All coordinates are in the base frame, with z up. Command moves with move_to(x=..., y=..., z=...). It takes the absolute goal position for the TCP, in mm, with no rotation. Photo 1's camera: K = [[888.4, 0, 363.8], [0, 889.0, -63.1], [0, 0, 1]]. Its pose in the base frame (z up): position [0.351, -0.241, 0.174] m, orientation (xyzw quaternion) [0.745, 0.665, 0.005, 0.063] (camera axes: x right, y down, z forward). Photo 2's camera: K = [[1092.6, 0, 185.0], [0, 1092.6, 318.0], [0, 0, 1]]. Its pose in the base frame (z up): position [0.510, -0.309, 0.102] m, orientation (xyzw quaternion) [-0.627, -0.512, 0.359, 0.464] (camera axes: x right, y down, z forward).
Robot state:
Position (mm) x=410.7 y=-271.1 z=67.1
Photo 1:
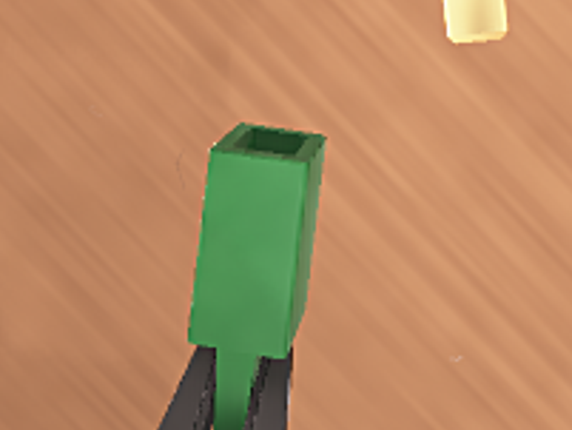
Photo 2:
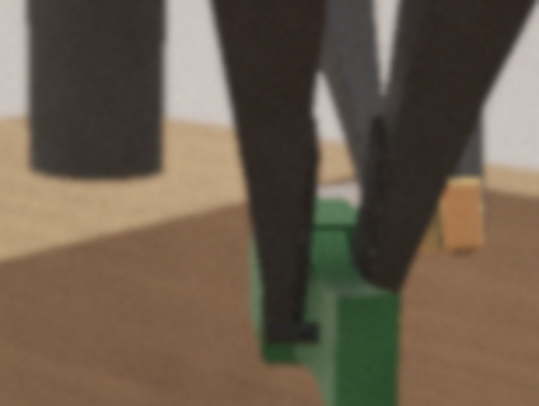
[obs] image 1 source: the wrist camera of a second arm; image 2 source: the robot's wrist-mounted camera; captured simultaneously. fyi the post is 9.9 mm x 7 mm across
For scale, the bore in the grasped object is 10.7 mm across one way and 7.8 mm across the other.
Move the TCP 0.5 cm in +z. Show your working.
Now at x=410.7 y=-271.1 z=67.1
Move by x=0.0 y=0.0 z=5.0
x: 410.7 + 0.0 = 410.7
y: -271.1 + 0.0 = -271.1
z: 67.1 + 5.0 = 72.1
Answer: move_to(x=410.7, y=-271.1, z=72.1)
